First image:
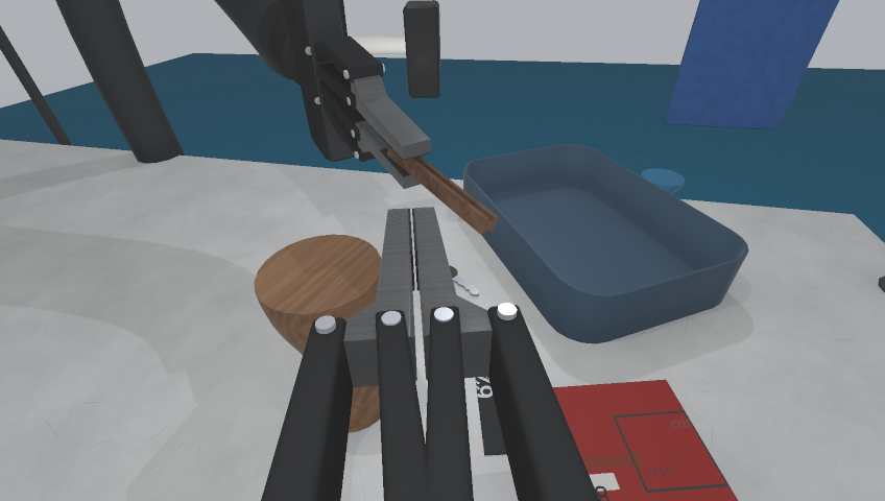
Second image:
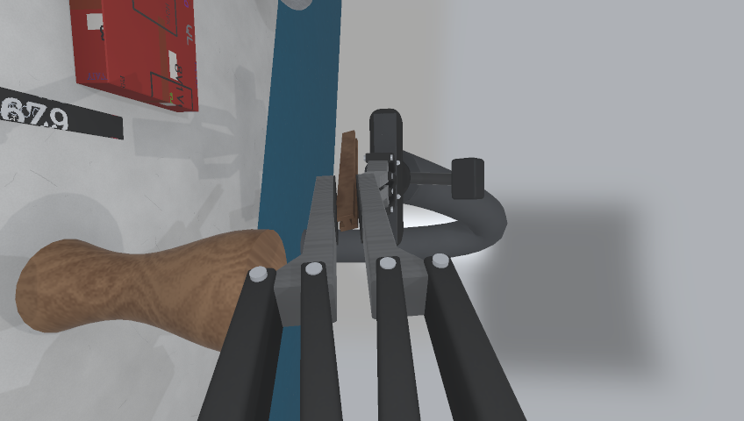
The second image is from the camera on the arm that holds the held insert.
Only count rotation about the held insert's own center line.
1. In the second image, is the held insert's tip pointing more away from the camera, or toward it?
away

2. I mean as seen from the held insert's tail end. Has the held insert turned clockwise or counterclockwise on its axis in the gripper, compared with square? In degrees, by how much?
14.5° counterclockwise

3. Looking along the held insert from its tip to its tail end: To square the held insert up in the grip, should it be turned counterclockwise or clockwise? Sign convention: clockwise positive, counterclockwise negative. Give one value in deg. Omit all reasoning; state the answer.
-14.5
